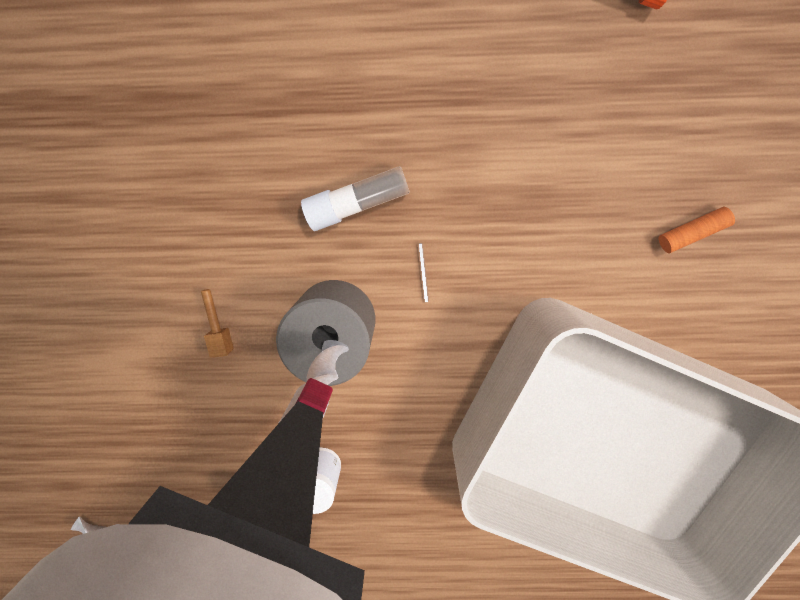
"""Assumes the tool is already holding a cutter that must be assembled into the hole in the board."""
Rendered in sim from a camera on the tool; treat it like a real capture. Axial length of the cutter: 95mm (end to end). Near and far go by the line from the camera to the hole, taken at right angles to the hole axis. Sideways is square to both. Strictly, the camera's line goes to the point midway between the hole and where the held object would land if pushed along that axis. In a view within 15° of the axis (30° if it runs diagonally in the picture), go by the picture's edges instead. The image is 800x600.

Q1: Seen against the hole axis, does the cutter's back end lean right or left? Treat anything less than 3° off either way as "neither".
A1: neither

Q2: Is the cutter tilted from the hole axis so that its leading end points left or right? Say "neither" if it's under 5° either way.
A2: neither

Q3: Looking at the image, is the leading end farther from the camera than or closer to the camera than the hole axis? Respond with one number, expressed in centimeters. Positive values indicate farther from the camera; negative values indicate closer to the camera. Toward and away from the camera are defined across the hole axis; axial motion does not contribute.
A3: 0.1
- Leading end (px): (336, 346)
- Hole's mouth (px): (325, 337)
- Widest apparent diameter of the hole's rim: 27 px
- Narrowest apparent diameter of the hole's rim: 25 px
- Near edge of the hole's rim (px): (330, 326)
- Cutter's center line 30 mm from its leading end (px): (324, 371)
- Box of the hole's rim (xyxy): [311, 325, 338, 350]
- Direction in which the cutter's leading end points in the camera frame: [0.02, -0.25, 0.97]
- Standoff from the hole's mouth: 0.1 cm
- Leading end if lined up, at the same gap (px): (324, 338)
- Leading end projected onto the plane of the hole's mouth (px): (336, 345)
